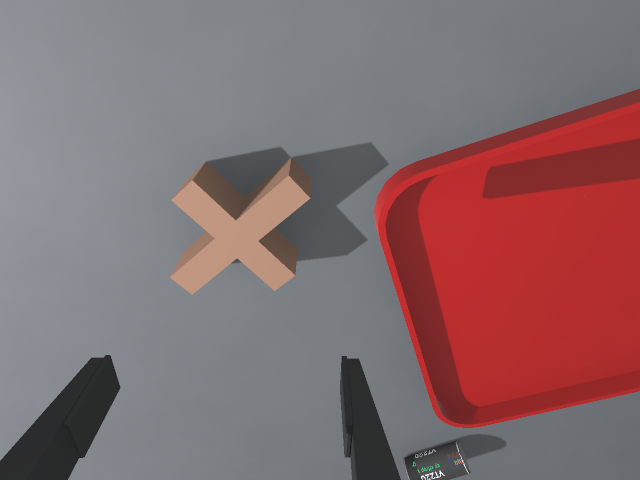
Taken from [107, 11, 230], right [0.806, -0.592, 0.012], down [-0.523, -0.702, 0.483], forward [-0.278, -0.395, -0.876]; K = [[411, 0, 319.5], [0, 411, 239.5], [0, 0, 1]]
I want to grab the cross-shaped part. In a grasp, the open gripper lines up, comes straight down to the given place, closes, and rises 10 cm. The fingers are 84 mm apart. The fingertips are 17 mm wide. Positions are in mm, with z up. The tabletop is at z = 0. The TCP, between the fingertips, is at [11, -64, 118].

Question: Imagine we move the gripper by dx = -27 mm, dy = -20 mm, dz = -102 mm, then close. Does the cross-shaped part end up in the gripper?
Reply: No

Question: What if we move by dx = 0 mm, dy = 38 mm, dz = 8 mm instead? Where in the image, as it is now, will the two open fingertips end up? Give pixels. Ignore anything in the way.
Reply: [13, 323] and [275, 324]

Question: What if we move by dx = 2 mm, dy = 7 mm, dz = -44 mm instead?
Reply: [147, 287] and [330, 289]

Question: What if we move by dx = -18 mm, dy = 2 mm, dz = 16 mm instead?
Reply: [59, 425] and [299, 425]

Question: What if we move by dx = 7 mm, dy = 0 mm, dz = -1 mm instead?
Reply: [130, 360] and [356, 361]

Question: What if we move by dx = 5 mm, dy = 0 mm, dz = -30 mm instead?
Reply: [153, 312] and [346, 313]

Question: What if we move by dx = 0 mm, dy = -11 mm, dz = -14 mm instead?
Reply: [151, 361] and [354, 362]
